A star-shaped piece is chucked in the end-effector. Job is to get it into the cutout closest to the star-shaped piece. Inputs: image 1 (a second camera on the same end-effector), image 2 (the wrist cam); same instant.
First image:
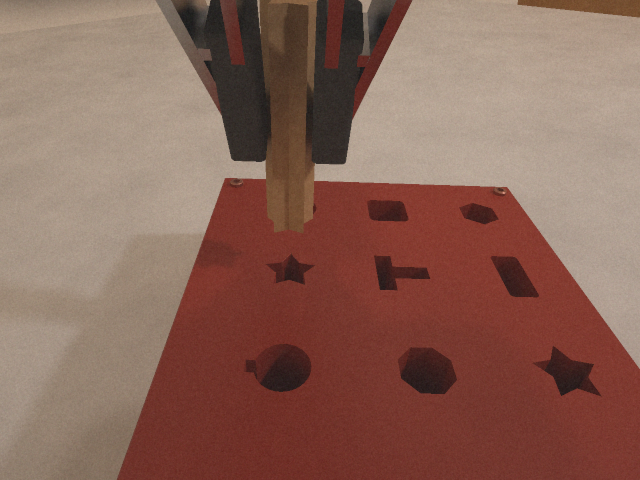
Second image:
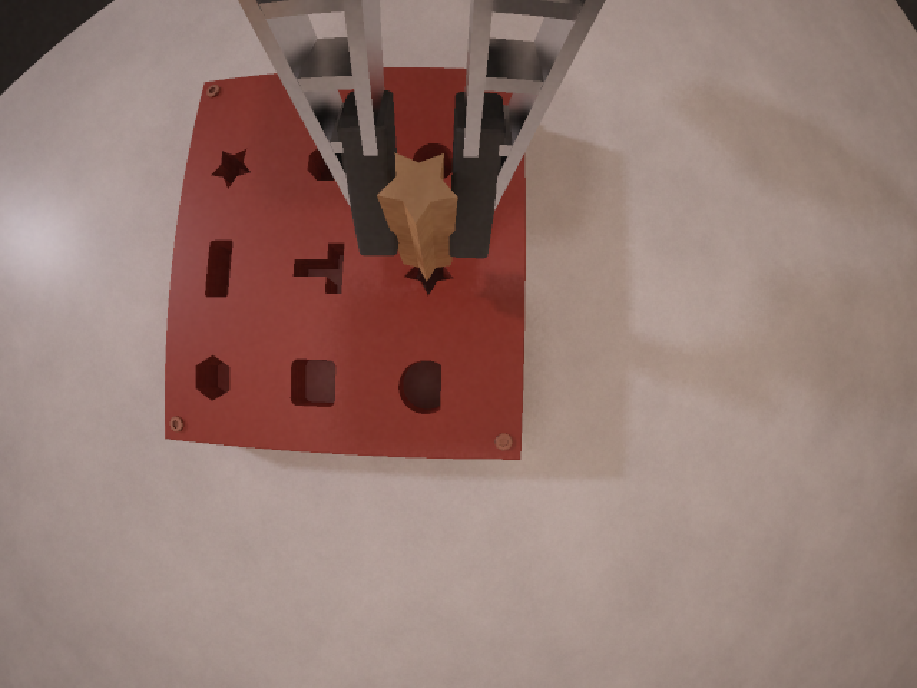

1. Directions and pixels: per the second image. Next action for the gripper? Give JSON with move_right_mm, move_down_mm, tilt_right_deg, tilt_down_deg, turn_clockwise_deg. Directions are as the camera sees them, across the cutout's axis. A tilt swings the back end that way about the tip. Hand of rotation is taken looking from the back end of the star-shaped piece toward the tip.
{"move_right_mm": 0.0, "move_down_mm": 0.0, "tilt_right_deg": 0, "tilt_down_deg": 0, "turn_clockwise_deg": 0}
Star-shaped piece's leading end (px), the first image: (289, 221)
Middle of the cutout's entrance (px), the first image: (289, 269)
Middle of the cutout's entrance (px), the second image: (429, 269)
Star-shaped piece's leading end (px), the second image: (427, 256)
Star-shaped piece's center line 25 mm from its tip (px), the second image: (424, 230)
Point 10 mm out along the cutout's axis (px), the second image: (428, 262)
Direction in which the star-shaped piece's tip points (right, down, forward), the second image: [-0.03, 0.04, 1.00]
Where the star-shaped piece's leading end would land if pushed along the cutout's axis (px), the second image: (429, 269)
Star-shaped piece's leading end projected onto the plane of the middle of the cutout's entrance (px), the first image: (289, 269)
